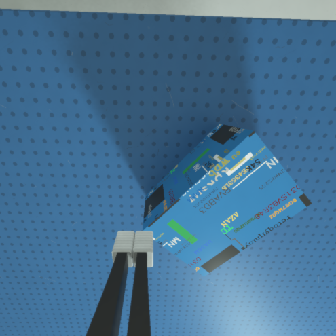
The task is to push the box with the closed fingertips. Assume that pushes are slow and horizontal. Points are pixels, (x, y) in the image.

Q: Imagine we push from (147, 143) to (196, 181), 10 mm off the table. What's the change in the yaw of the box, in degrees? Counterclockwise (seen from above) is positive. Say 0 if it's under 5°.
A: 0
